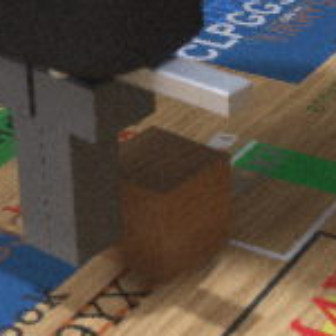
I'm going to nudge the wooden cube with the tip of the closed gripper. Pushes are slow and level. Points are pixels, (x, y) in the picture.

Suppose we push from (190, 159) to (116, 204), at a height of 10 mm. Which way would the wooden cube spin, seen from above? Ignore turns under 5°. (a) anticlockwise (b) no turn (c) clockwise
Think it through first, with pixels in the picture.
In the picture, it goes mostly left.
The center of mass is at (159, 202). Projected to the push's height, it's at (159, 215).
The push's line passes above the center of mass.
Pushing left, above the center of mass, turns it counterclockwise.
Answer: a
